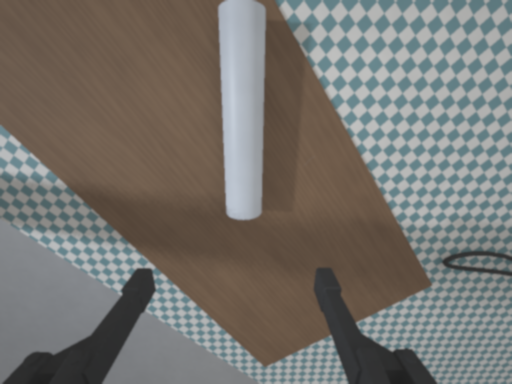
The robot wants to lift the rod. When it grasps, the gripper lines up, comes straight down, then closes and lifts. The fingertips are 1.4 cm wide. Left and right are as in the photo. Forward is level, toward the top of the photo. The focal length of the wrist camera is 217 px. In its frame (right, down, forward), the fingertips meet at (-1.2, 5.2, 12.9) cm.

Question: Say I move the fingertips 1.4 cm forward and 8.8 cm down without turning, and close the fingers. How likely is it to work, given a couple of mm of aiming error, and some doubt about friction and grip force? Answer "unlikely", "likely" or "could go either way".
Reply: unlikely
